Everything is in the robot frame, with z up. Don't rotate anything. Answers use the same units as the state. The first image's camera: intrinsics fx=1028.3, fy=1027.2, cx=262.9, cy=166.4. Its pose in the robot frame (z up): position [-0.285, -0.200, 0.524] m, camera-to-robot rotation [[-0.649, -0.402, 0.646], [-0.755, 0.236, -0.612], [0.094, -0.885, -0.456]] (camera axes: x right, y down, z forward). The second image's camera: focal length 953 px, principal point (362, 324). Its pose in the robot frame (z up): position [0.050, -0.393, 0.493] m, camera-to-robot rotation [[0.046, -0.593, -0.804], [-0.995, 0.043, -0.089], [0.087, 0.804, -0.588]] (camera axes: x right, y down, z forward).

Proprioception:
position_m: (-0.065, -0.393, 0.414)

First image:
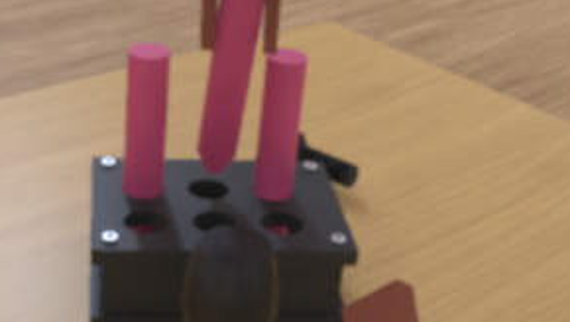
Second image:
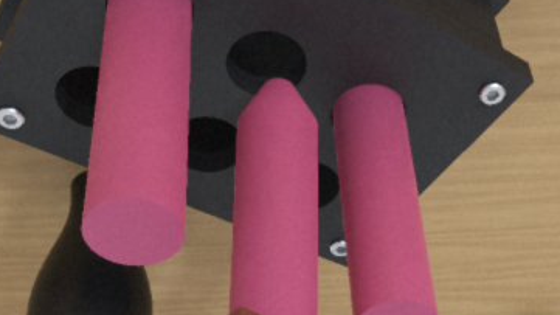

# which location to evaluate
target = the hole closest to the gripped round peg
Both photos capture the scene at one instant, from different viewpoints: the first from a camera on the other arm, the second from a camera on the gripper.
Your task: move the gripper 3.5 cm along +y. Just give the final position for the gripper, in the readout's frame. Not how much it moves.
(-0.065, -0.358, 0.414)
